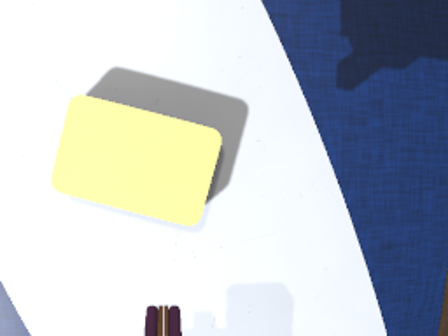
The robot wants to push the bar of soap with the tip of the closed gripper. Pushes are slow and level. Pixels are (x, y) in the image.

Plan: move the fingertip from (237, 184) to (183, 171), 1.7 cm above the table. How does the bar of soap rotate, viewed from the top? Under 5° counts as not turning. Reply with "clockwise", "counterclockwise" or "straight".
straight

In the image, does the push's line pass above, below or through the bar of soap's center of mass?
Through it
